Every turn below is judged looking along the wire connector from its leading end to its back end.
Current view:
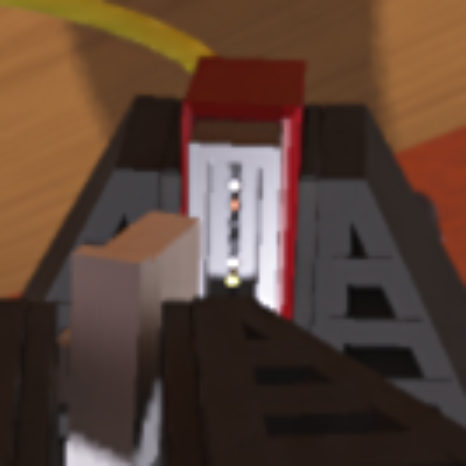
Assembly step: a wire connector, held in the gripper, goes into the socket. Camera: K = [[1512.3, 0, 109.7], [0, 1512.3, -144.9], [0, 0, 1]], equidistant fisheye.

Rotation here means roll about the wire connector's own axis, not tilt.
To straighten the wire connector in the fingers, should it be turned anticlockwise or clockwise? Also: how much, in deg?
Clockwise, 2°
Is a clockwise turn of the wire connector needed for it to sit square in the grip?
Yes
